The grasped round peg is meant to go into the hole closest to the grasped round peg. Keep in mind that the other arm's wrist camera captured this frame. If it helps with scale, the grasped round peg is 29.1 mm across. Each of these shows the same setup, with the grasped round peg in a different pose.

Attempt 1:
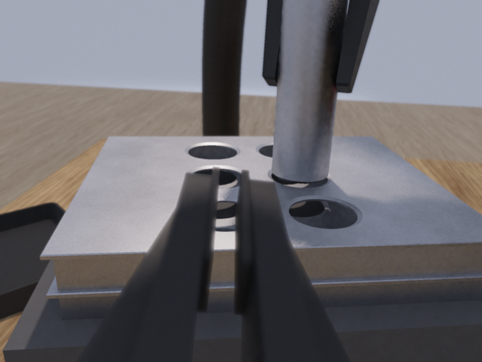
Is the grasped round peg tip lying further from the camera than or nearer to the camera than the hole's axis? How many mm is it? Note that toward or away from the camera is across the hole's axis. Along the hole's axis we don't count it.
0.0 mm
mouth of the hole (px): [299, 175]

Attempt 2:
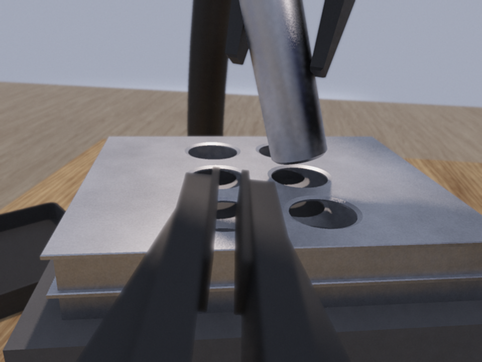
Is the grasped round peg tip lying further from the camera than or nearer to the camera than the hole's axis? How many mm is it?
further, 2.9 mm
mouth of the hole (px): [299, 175]

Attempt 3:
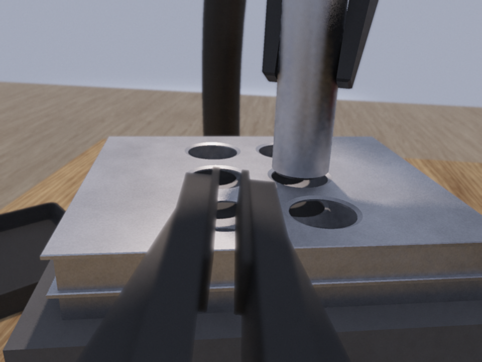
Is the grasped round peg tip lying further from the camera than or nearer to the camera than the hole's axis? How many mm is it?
0.0 mm
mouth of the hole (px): [299, 175]

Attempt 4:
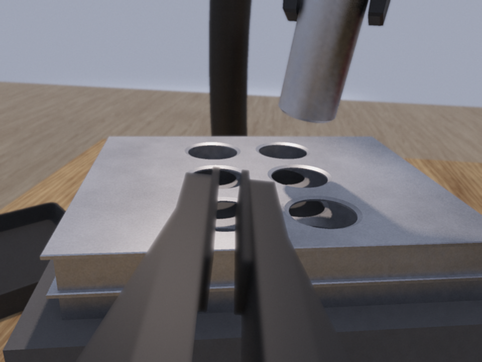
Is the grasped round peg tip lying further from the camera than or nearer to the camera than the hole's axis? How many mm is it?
further, 4.6 mm
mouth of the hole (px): [299, 175]

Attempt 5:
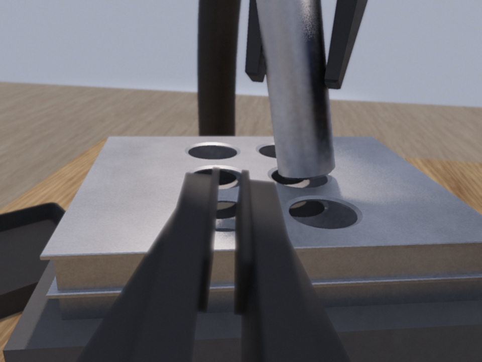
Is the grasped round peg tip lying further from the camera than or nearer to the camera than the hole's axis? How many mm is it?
nearer, 0.7 mm
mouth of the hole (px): [299, 175]

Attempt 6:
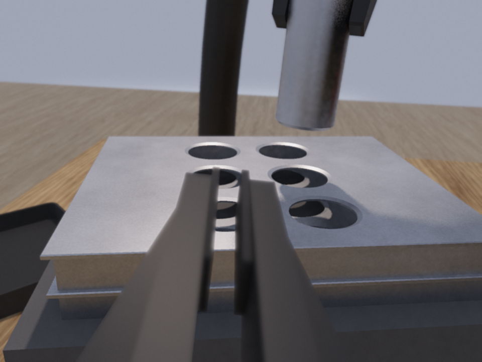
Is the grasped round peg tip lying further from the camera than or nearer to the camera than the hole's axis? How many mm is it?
nearer, 0.1 mm
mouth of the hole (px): [299, 175]

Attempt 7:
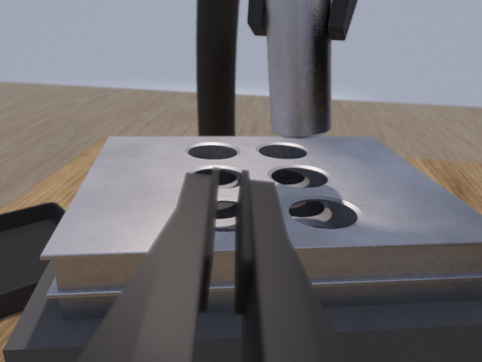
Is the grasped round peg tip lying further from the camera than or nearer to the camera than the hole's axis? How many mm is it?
nearer, 4.0 mm
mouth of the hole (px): [299, 175]

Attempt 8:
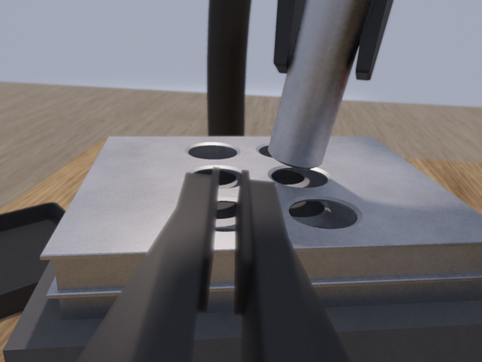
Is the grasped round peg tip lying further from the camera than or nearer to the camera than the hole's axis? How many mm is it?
further, 5.6 mm
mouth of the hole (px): [299, 175]
